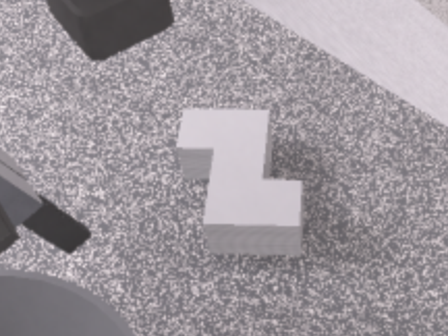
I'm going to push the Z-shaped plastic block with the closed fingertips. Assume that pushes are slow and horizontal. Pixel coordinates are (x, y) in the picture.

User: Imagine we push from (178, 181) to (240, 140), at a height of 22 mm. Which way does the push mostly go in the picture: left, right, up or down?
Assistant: right

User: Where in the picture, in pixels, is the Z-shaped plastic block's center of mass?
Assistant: (240, 179)

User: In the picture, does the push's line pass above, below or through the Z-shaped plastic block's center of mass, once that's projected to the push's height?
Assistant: Above it

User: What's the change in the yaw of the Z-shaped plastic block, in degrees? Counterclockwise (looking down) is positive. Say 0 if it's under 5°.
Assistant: -28
